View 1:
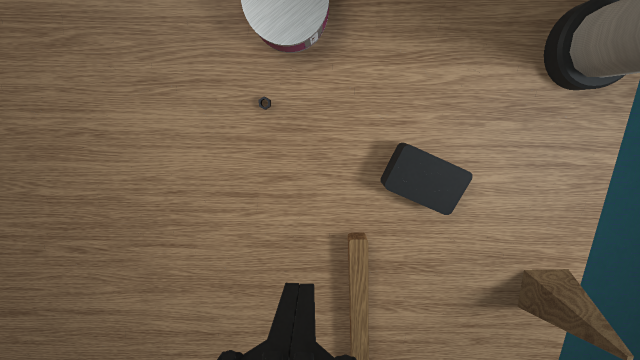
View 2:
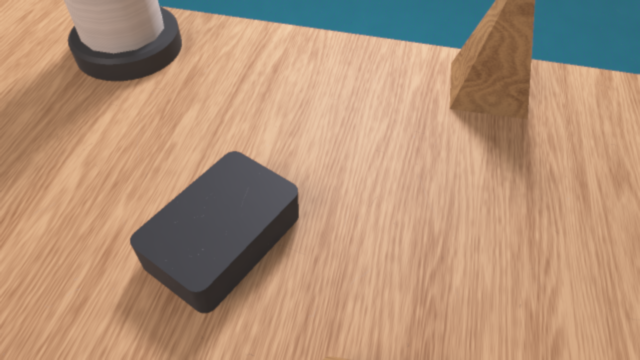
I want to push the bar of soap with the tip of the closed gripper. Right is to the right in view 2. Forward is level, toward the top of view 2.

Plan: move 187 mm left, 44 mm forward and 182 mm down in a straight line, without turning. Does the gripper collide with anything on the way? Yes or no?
Yes
